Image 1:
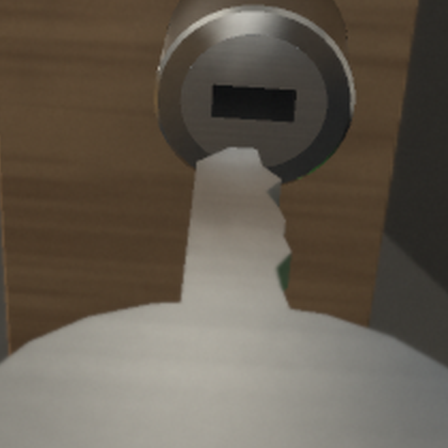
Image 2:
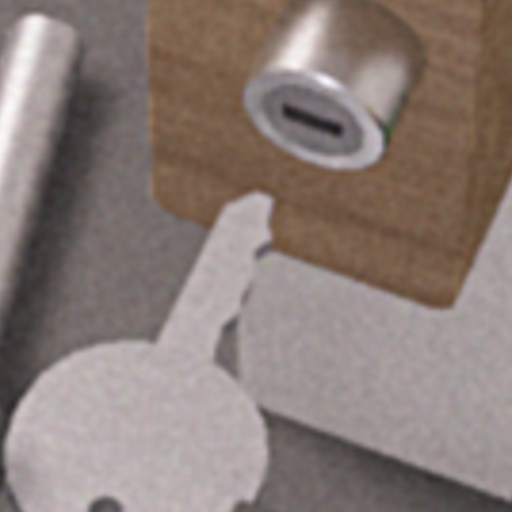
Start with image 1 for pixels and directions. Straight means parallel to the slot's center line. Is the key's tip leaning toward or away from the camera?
It's leaning away from the camera.

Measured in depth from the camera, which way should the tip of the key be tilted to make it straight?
Toward the camera

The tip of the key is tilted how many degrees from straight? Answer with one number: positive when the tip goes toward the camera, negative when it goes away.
-3.1°

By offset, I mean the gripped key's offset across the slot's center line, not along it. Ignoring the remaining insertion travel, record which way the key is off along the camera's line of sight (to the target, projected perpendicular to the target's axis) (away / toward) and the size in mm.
Toward, 0.7 mm

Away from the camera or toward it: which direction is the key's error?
Toward the camera.

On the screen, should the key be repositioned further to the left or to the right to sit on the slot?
It should be repositioned further to the right.

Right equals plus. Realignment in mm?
0.7 mm
